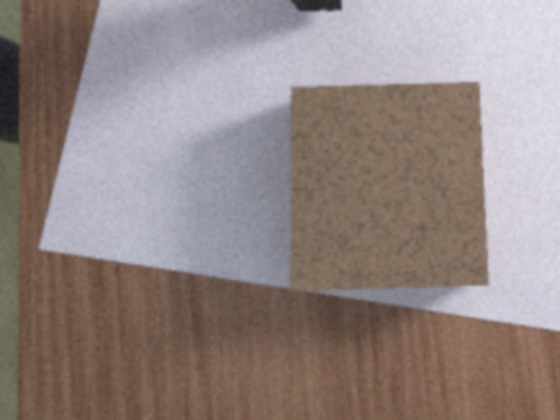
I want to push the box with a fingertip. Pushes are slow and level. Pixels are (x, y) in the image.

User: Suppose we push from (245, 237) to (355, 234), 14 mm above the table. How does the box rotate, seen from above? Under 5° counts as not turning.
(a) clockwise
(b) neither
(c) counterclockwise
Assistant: c
